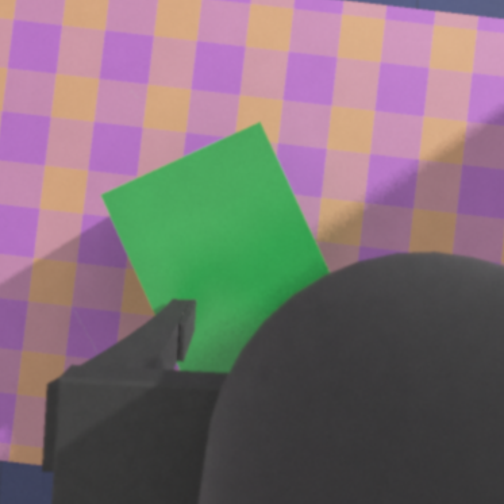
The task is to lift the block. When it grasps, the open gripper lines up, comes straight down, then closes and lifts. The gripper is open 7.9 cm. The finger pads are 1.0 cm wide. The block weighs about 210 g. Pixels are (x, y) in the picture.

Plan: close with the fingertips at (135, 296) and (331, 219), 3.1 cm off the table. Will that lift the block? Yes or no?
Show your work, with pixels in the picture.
Way in: clear.
The fingers overlap it by 3.4 cm from their tips.
Width at the pads: 5.3 cm
Once gripped, the pads press on it head-on.
Weight: about 210 g
Center of mass: (230, 248), 0.4 cm horizontally from the middle of where it's gripped
The pads can hold that.
Answer: Yes
